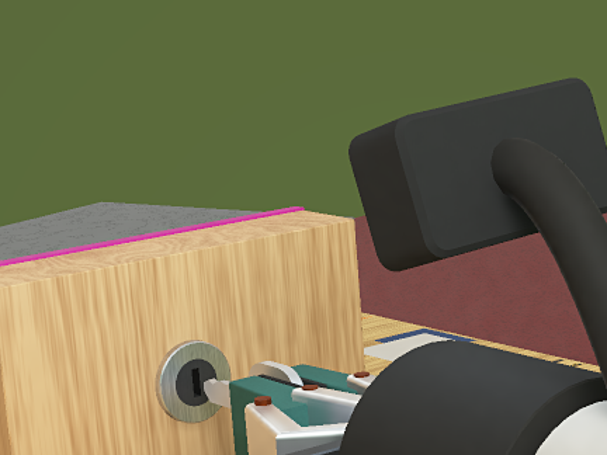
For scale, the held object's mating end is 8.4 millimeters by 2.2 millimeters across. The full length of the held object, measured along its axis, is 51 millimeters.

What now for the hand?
It's lined up and straight, so slide it straight in.
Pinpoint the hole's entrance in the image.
(196, 382)
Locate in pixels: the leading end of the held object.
(206, 385)
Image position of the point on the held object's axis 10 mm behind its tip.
(224, 391)
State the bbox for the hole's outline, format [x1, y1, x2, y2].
[191, 367, 201, 397]
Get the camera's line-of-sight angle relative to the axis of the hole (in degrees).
33°
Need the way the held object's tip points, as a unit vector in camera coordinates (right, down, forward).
[-0.61, -0.16, 0.77]
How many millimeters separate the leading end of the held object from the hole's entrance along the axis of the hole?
6 mm
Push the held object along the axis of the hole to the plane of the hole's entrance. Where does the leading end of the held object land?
(196, 382)
